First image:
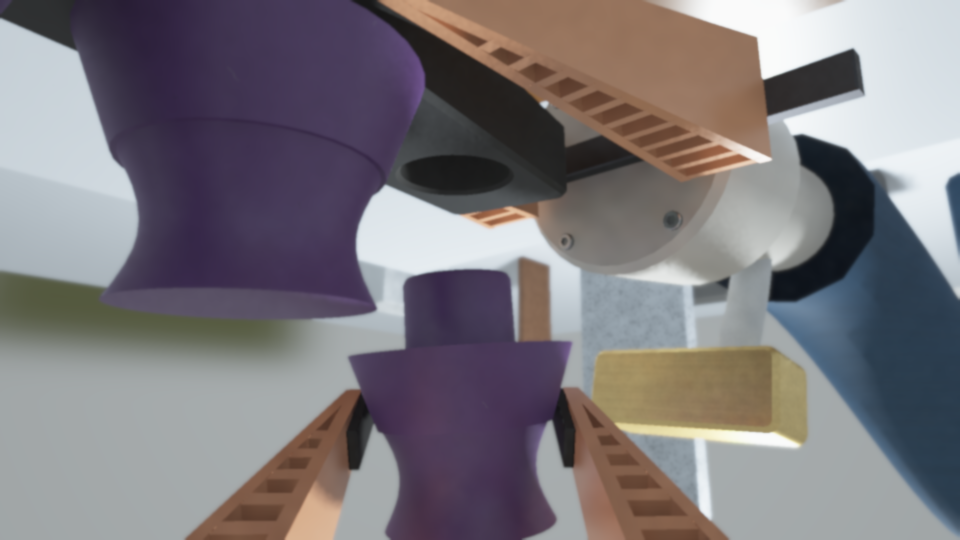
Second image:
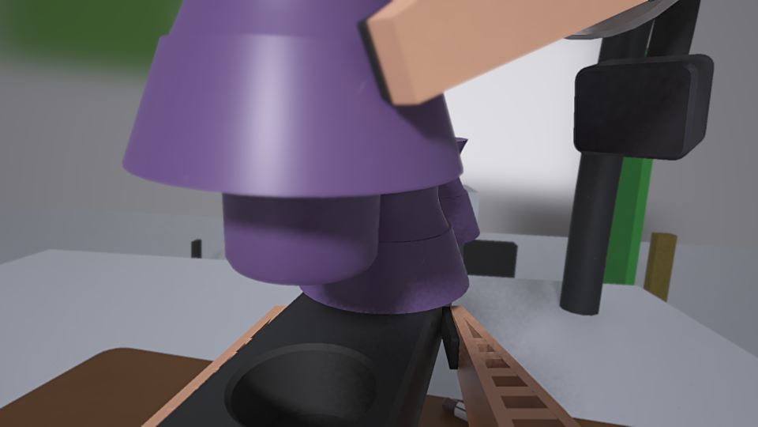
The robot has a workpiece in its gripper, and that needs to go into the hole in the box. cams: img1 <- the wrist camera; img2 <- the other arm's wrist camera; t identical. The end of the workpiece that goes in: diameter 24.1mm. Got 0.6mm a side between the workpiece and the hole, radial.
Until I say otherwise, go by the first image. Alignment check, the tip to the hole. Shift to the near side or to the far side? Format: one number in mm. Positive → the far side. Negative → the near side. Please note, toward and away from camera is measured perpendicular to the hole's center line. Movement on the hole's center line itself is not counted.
0.0
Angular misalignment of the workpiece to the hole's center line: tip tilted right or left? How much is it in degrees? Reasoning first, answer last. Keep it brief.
Tip at (456, 278)
50 mm back along its center line: (470, 515)
If it were straight, that would be at (457, 516)
The difference has a component of 13.6 px right
At about 4.83 px/mm, that's 13.6 / 4.83 = 2.8 mm
Its rear end leans asin(2.8 / 50) = 3° that way, so its tip points left
Answer: Left, 3°
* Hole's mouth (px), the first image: (454, 177)
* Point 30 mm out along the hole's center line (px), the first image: (455, 306)
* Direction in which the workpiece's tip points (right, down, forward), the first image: [-0.07, -0.98, 0.18]
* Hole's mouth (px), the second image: (305, 383)
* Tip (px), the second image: (303, 255)
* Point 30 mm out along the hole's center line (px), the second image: (300, 216)
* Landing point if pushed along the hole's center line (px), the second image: (307, 383)
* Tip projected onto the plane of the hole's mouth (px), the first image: (456, 177)
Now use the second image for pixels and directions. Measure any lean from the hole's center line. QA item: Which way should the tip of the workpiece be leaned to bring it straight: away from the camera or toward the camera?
The tip should be leaned 3° toward the camera.
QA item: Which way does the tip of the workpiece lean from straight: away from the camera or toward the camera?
The tip leans 3° away from the camera.
